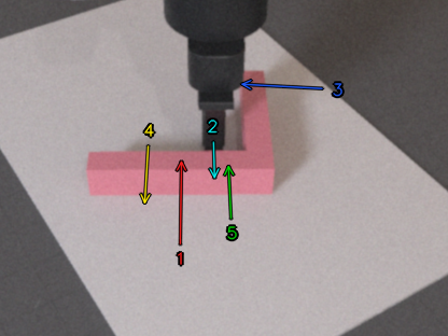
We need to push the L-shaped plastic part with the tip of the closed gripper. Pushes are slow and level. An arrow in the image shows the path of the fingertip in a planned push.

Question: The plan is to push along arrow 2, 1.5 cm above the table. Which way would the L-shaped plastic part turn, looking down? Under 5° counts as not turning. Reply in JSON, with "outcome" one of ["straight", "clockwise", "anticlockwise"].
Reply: {"outcome": "straight"}
